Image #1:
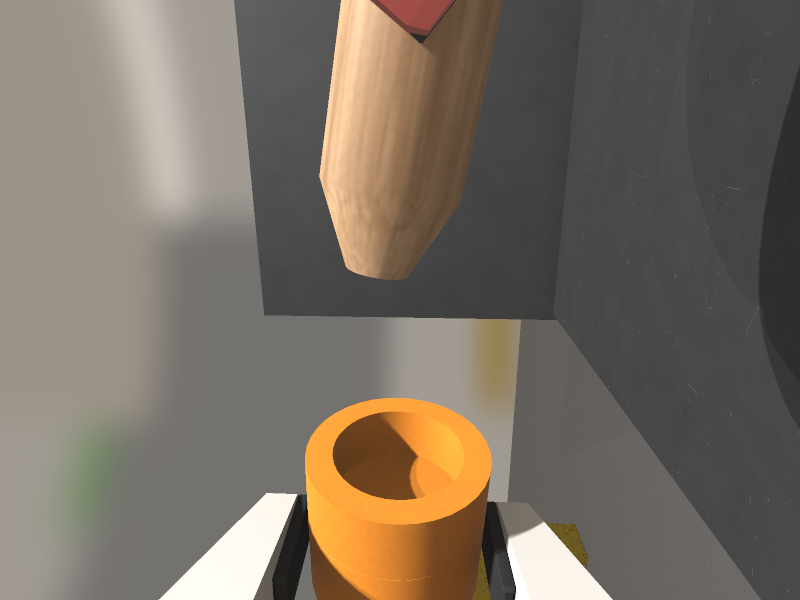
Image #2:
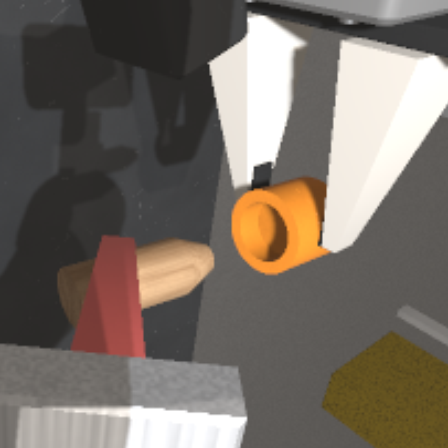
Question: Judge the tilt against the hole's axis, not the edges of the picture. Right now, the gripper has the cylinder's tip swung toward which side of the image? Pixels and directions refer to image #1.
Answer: Left
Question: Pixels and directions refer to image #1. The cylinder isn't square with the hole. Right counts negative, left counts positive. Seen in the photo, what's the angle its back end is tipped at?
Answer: -8°
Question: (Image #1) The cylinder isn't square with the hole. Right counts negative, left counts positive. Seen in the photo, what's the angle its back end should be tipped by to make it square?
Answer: 8°
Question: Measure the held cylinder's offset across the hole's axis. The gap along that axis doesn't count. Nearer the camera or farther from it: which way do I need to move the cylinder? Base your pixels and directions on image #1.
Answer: Farther from it.
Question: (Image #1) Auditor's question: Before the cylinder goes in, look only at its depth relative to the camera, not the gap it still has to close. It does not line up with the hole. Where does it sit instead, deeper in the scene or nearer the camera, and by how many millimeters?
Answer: Nearer the camera, 0.9 mm
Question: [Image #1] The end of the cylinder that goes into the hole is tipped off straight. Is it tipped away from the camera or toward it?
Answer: toward
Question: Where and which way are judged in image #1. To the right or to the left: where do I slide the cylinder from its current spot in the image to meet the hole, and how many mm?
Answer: To the right, 3.7 mm
